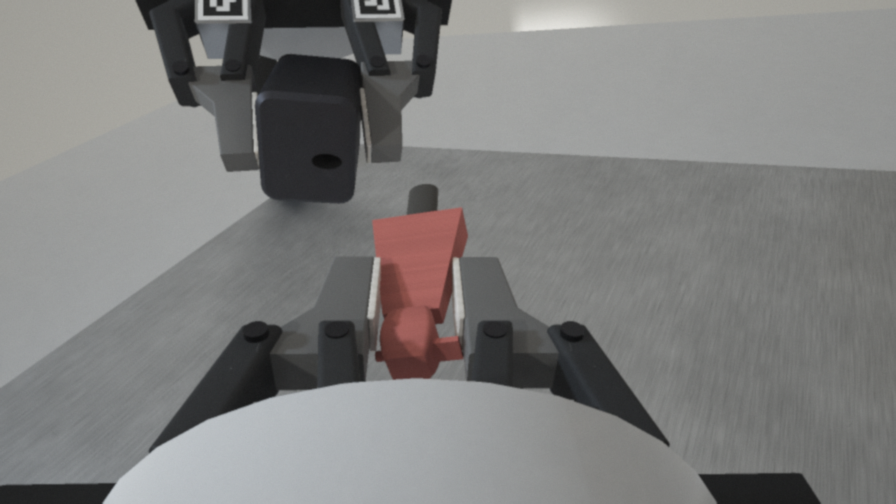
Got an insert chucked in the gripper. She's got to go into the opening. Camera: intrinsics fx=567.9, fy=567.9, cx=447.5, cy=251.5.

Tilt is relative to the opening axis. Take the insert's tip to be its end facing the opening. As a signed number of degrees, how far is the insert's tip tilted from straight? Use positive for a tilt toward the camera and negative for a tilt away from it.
+6.9°
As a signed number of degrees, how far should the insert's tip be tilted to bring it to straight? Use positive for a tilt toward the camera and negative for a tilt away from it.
-6.9°
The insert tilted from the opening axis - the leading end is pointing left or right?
right
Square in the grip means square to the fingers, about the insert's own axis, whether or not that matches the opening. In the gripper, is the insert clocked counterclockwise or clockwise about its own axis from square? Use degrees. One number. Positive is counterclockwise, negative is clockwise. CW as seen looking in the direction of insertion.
+13.0
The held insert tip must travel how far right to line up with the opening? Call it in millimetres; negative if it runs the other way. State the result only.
-28.4
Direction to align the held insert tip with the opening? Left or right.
left
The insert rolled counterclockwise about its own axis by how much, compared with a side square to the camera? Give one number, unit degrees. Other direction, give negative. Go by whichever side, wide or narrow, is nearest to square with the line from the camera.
+16.2
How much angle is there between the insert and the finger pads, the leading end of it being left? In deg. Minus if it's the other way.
-3.0
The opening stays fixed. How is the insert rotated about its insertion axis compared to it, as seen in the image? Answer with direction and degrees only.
counterclockwise 17.4 degrees
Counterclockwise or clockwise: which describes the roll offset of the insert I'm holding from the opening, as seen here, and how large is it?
Counterclockwise, 17.4°.
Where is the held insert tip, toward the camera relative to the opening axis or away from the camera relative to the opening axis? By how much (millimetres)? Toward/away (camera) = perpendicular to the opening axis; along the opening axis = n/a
away, 1.2 mm
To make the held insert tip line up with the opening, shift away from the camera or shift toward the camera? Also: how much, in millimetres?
toward, 1.2 mm
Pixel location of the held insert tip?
(423, 190)
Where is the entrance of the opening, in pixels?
(327, 161)
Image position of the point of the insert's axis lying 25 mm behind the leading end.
(419, 246)
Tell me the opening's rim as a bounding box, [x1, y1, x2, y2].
[312, 154, 341, 169]
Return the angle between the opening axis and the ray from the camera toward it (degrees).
26.2°
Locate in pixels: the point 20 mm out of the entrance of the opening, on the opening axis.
(319, 194)
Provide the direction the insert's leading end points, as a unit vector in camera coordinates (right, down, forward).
[0.02, -0.65, 0.76]
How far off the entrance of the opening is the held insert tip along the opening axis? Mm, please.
11.4 mm
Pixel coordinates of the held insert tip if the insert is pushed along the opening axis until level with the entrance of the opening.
(422, 172)
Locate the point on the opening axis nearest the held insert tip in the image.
(323, 179)
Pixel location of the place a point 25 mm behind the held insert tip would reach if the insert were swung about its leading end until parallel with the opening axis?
(428, 237)
